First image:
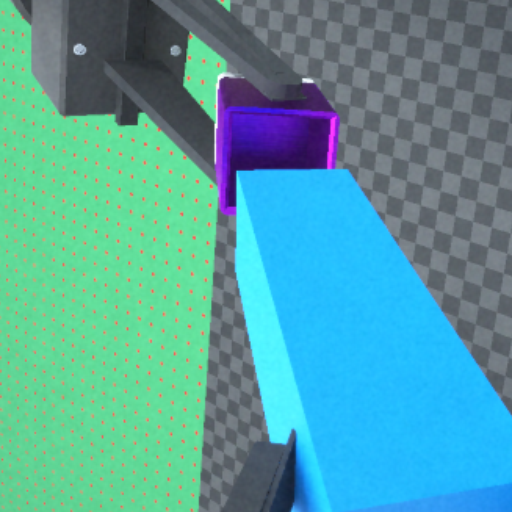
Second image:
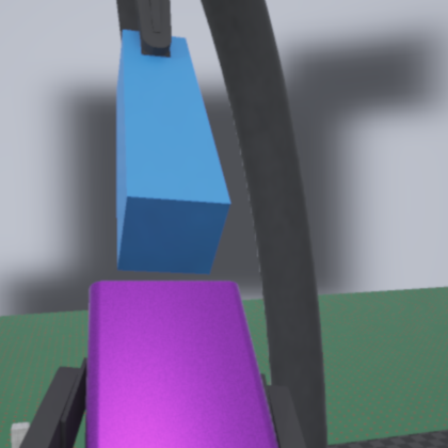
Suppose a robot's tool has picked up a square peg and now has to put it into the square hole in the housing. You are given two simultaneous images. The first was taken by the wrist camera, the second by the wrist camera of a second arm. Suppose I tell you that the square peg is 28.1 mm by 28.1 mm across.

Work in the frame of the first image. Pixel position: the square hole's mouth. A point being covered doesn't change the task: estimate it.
(280, 163)

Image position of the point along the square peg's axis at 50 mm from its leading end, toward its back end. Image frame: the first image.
(330, 316)

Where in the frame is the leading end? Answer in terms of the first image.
(291, 220)

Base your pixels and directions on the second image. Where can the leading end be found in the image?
(171, 238)

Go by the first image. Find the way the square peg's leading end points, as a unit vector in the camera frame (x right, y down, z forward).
[-0.32, -0.36, 0.87]

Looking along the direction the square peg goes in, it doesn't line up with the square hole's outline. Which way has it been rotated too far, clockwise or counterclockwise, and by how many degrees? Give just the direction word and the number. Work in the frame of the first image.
counterclockwise 2

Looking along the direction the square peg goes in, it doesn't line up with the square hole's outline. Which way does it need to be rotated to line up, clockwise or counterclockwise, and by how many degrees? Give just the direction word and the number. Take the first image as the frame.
clockwise 2

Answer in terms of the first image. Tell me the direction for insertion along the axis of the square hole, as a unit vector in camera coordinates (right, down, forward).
[-0.30, -0.35, 0.89]

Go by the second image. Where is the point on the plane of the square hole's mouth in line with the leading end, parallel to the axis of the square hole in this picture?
(183, 326)

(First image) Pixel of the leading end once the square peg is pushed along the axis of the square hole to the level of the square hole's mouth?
(278, 182)

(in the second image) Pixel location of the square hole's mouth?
(159, 326)

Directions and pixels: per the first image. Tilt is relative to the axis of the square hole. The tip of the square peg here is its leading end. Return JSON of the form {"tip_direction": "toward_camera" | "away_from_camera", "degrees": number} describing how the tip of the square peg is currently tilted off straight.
{"tip_direction": "toward_camera", "degrees": 2}

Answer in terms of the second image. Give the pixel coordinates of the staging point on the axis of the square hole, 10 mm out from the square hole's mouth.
(155, 293)

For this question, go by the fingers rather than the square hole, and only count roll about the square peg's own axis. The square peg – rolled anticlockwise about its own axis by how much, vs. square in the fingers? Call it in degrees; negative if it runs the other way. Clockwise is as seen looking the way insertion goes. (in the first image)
-1

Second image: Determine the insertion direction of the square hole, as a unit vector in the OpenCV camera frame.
[0.11, 0.66, -0.74]

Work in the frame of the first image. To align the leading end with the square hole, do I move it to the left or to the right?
right

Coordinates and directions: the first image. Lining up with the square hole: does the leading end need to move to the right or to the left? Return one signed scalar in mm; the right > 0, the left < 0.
+2.3

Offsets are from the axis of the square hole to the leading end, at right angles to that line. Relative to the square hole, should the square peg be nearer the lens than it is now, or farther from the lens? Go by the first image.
Nearer

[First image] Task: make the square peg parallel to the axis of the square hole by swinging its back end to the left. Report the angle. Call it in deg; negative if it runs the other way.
+1

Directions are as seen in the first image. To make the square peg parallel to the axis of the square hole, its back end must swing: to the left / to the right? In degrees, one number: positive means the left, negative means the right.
+1

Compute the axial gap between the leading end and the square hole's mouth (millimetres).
29.6 mm

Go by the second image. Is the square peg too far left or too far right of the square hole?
right
